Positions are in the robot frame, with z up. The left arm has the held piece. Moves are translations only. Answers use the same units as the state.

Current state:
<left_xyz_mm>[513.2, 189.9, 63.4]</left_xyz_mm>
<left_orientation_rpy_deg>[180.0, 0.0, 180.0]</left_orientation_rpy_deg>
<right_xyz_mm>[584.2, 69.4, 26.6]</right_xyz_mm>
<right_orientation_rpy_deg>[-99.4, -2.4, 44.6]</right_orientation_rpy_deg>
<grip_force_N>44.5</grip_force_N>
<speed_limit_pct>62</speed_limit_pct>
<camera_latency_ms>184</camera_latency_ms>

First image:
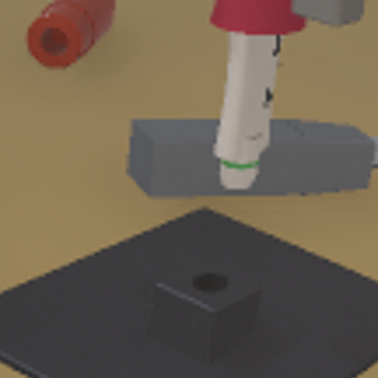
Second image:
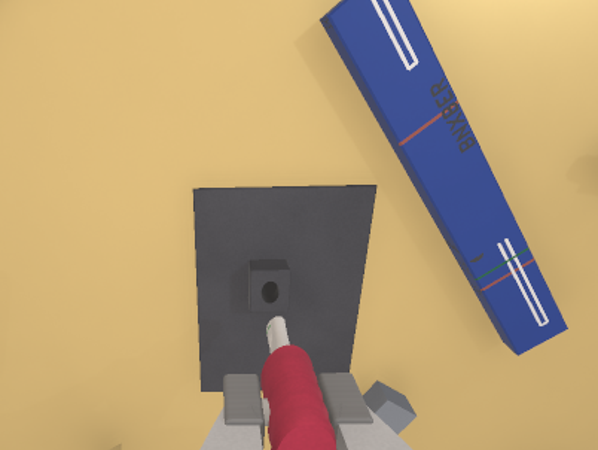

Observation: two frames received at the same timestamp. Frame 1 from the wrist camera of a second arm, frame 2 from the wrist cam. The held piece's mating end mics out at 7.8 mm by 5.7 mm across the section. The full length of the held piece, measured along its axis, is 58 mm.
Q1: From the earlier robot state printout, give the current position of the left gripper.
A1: [513.2, 189.9, 63.4]
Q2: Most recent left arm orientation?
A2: [180.0, 0.0, 180.0]
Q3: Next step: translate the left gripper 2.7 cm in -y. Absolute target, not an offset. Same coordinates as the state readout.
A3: [513.2, 162.9, 63.4]
